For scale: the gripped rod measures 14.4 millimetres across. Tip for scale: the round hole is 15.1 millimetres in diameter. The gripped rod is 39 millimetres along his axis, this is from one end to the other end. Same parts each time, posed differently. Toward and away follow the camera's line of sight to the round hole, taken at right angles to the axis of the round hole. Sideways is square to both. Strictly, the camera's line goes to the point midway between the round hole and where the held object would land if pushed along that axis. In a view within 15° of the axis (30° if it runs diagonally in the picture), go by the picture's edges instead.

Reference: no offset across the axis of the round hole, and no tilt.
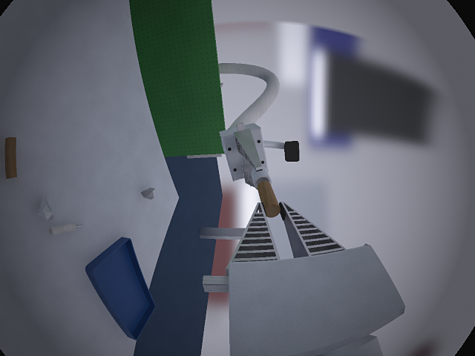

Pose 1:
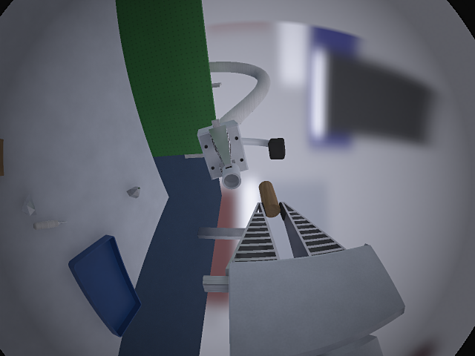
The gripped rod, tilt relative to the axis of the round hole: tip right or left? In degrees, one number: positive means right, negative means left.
3

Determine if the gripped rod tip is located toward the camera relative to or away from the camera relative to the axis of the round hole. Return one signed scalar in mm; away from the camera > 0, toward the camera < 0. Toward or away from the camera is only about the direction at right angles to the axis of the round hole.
13.6

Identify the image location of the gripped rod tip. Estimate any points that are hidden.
(265, 187)

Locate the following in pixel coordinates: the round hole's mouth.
(231, 181)

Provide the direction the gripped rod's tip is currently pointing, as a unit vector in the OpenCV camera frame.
[0.03, -0.50, 0.87]

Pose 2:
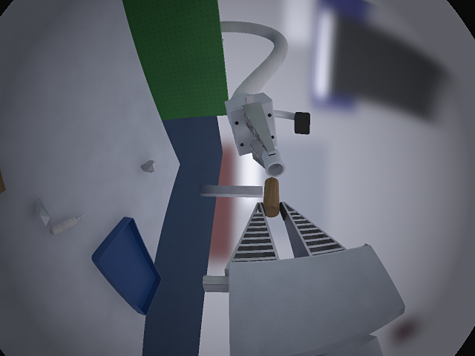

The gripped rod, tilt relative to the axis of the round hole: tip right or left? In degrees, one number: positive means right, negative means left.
9

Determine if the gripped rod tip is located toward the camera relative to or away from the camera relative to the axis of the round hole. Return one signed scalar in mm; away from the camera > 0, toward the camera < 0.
14.1

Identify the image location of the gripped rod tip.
(271, 183)

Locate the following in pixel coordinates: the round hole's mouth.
(275, 169)

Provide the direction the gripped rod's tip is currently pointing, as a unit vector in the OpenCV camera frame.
[0.19, -0.62, 0.76]

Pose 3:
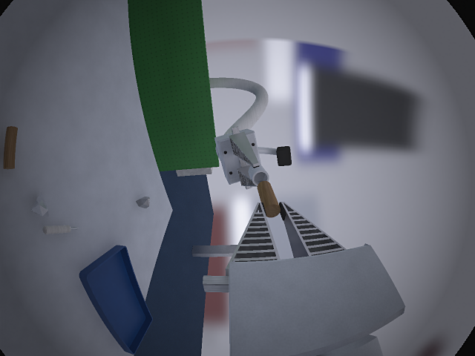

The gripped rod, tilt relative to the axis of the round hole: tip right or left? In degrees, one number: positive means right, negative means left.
4

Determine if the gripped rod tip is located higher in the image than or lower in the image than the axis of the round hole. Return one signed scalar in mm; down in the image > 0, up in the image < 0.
2.5

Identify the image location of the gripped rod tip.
(264, 187)

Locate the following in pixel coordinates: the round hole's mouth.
(260, 178)

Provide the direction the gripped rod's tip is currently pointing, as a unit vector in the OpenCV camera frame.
[-0.01, -0.50, 0.87]

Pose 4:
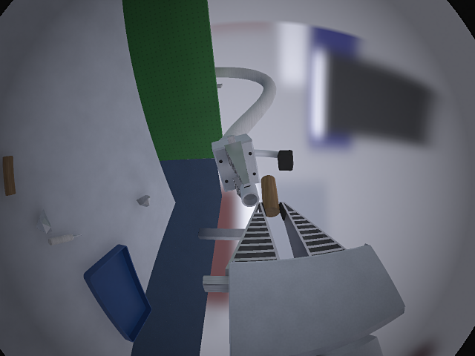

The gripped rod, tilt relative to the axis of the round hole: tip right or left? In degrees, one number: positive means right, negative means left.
9

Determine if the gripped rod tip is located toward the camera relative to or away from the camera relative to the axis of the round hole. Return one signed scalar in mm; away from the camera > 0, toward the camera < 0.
-18.6

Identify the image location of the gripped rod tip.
(268, 180)

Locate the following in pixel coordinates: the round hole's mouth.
(250, 199)

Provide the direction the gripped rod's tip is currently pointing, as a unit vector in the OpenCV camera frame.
[0.07, -0.70, 0.71]

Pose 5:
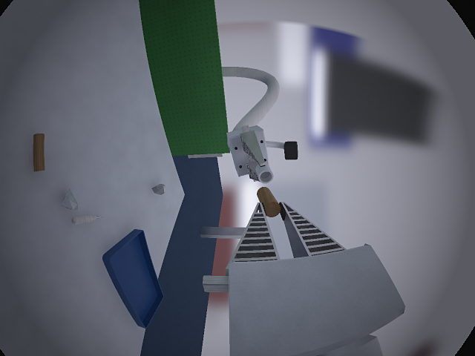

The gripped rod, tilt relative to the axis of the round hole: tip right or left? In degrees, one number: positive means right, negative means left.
-5

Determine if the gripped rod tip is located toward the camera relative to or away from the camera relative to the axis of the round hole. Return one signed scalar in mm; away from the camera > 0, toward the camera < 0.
-7.0

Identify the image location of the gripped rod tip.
(263, 193)

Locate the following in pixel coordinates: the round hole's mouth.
(266, 176)

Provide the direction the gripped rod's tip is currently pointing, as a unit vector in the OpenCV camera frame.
[-0.01, -0.29, 0.96]

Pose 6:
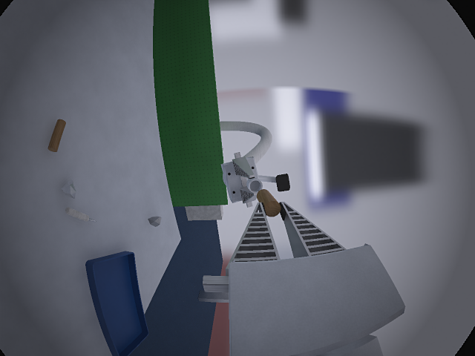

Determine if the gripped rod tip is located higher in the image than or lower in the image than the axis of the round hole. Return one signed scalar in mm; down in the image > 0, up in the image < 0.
1.8

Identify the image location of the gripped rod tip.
(263, 195)

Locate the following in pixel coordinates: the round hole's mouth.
(255, 186)

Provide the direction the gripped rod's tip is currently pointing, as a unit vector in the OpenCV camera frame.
[-0.02, -0.21, 0.98]

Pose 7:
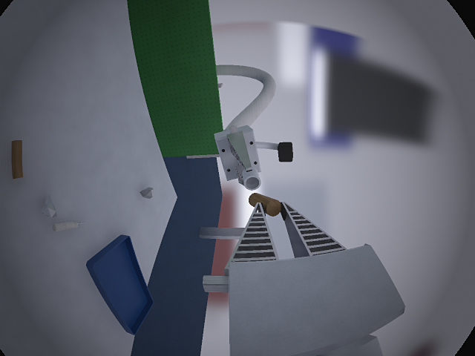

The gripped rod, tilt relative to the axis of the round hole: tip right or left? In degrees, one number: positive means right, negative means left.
-21

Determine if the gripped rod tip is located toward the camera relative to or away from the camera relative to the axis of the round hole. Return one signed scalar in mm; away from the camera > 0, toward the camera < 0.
6.5

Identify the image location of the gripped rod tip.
(254, 199)

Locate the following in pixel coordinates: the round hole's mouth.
(252, 183)

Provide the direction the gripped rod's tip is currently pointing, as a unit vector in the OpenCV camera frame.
[-0.28, -0.09, 0.96]
